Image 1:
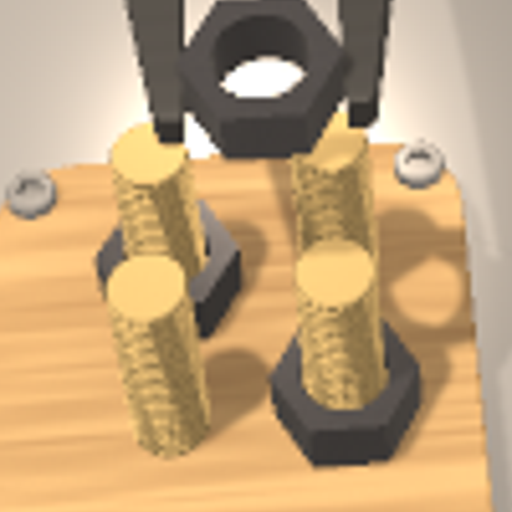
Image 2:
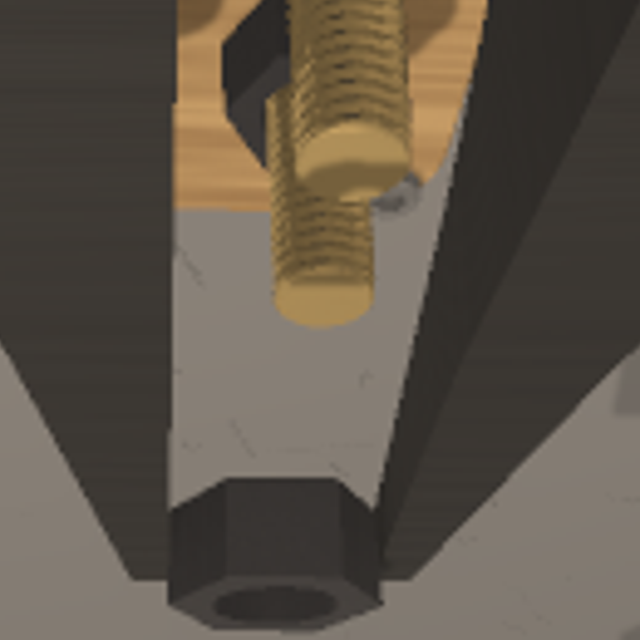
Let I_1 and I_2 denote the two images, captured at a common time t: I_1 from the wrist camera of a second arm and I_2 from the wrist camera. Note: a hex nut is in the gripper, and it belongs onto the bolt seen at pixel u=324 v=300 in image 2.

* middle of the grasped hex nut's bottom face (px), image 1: (265, 99)
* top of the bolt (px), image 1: (334, 271)
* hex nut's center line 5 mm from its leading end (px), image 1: (262, 73)
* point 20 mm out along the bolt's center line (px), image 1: (323, 164)
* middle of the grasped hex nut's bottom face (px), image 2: (273, 510)
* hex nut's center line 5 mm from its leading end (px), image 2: (274, 566)
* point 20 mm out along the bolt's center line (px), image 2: (331, 494)
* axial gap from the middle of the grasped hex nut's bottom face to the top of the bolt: 24.5 mm
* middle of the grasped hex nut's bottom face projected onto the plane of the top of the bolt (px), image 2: (266, 261)
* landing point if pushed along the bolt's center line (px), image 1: (282, 232)

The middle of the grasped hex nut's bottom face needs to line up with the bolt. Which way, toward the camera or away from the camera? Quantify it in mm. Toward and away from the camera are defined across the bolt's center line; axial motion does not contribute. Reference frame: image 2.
6.7 mm away

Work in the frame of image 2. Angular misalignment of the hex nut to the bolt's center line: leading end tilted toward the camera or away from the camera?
toward

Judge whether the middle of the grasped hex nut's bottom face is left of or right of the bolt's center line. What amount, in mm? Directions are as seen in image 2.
5.2 mm left

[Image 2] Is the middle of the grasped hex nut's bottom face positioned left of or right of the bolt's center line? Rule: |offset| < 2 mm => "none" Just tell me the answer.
left

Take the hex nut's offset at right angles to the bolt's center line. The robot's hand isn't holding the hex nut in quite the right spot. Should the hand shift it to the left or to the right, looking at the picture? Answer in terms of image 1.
It should shift it to the right.

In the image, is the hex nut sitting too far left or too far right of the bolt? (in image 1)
Left
